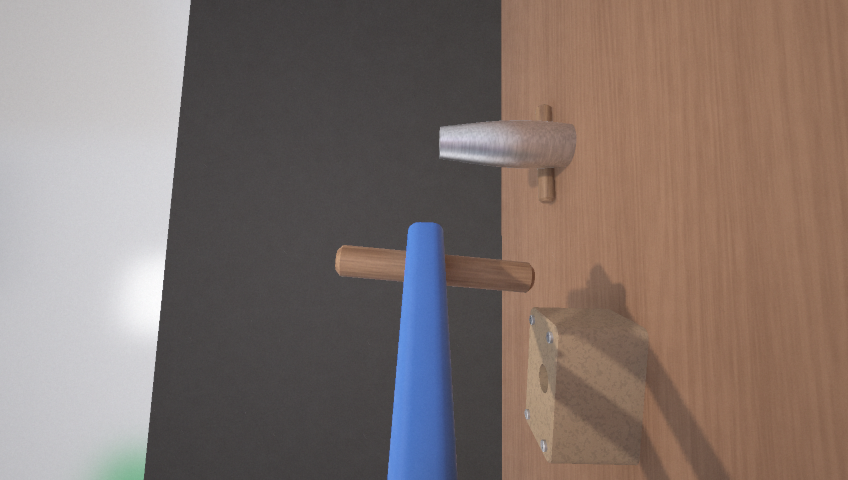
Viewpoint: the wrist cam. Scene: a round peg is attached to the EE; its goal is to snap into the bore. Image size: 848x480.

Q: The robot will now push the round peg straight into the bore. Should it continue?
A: Not yet. Swing the round peg's tail end 3.4 degrees down in the image and 3.7 degrees farther from the camera, pivoting on its tip. Move the round peg 36.8 mm down in the image and 34.0 mm farther from the camera. Then slide it straight in.

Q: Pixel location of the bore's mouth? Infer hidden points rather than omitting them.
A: (543, 378)

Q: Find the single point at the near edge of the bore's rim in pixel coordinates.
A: (548, 380)

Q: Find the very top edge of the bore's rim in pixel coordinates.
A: (542, 364)

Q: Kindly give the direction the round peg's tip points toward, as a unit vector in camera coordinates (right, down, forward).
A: [0.99, 0.09, 0.05]

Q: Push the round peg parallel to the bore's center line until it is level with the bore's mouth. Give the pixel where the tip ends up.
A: (570, 278)

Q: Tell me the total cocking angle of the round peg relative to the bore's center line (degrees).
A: 5.0
